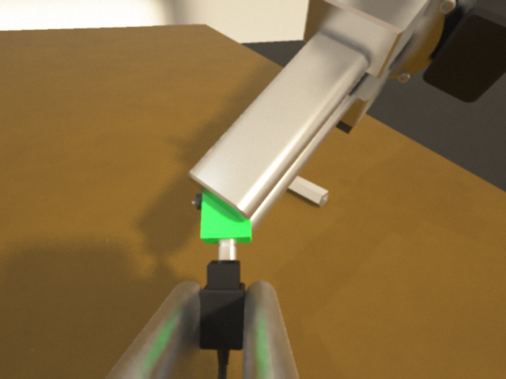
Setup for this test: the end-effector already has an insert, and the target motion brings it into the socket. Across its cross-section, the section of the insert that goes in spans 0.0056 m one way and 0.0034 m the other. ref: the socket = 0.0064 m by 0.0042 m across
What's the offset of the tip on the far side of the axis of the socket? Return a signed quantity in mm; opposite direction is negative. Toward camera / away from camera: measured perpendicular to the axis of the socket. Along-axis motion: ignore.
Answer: -1.4
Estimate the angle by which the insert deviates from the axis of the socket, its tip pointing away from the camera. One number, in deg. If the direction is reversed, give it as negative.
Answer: -19
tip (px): (227, 260)
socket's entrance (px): (224, 262)
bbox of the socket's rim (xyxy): [213, 260, 234, 263]
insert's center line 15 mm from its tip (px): (227, 213)
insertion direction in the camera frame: [0.00, 1.00, -0.06]
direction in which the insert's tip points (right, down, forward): [0.03, 0.93, -0.38]
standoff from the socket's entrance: 0.7 mm
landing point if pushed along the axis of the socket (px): (227, 262)
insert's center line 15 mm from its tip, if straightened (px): (227, 210)
